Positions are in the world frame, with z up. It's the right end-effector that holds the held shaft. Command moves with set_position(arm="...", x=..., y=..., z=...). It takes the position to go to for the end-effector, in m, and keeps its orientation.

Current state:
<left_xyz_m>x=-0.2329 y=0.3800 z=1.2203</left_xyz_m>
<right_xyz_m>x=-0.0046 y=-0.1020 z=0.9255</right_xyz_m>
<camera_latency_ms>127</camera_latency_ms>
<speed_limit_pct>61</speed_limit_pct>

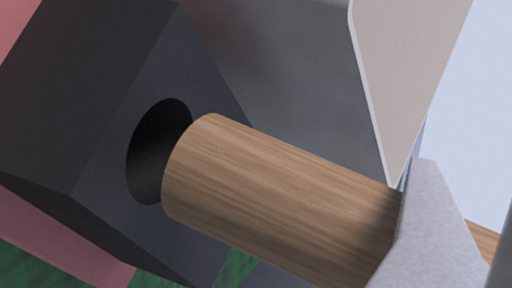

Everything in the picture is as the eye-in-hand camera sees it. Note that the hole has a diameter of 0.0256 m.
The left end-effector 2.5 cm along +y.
set_position(arm="left", x=-0.2329, y=0.4050, z=1.2203)
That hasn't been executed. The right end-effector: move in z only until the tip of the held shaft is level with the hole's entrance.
set_position(arm="right", x=-0.0046, y=-0.1020, z=0.9128)
